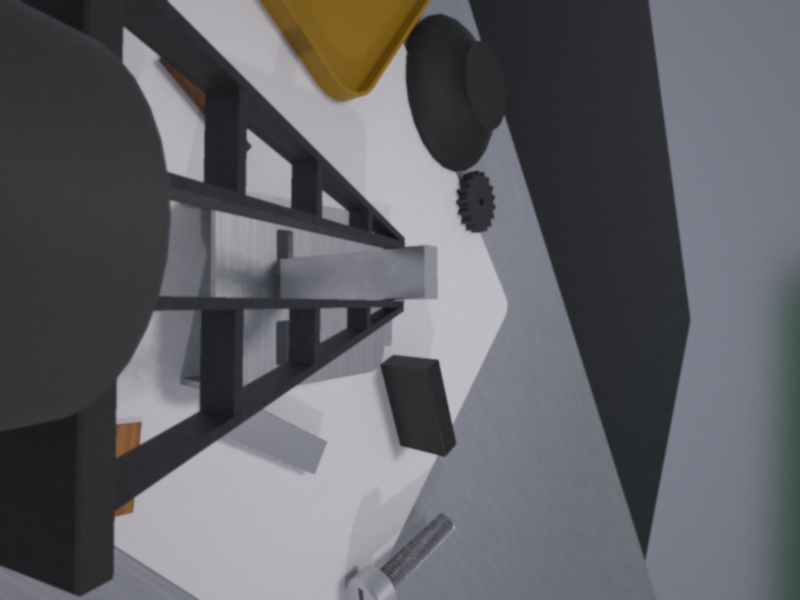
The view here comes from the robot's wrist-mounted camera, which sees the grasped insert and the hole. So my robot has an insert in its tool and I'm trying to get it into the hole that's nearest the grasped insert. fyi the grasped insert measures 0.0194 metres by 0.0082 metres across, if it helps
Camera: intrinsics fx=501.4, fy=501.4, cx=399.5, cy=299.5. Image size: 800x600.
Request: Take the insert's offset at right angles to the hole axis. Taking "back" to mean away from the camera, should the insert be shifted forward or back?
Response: back
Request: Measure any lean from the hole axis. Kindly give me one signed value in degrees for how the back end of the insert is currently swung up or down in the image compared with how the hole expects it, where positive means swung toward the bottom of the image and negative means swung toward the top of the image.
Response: -1.8°
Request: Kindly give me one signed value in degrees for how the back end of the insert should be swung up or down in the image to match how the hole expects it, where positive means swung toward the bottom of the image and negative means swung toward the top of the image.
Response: +1.8°
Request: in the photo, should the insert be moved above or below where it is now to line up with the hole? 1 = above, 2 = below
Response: 1
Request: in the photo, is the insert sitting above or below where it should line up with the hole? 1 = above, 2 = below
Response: 2
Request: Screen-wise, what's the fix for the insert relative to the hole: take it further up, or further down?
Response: Take it further up on the screen.
